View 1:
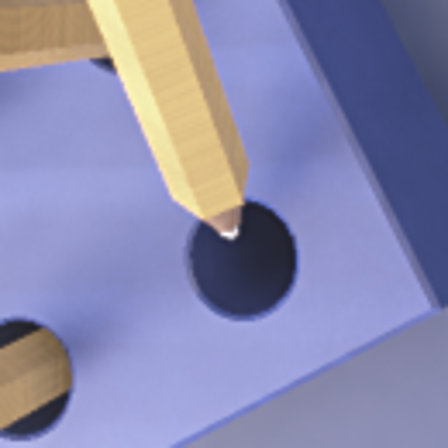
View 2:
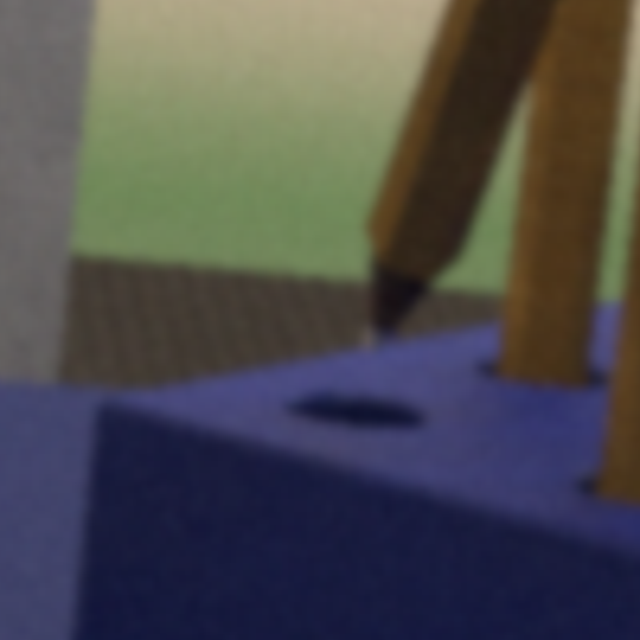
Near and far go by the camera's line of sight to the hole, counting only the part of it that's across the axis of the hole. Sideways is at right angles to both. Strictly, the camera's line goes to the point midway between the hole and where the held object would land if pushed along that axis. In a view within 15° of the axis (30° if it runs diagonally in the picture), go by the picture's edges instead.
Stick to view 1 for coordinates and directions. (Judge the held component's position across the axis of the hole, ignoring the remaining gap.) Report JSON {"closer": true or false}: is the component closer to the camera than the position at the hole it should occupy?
{"closer": true}

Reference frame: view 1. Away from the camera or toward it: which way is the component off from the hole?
toward

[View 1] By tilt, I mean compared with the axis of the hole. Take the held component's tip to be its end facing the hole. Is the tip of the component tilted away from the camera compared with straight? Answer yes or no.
yes

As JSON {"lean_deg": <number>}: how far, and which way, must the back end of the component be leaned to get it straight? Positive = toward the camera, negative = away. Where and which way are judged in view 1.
{"lean_deg": -21}

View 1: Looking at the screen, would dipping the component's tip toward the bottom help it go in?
No

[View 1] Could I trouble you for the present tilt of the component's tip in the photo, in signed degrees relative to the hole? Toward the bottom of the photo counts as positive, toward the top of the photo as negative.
+26°

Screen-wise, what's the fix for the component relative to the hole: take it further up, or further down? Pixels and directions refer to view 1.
Take it further down on the screen.
